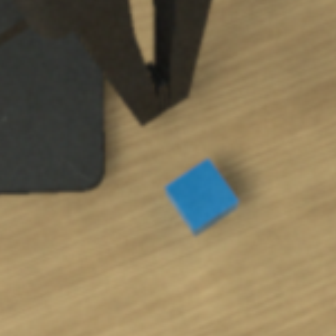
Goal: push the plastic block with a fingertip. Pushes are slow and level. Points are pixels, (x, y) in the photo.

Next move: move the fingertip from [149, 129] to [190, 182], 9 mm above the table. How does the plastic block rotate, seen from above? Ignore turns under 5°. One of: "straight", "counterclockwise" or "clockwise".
straight
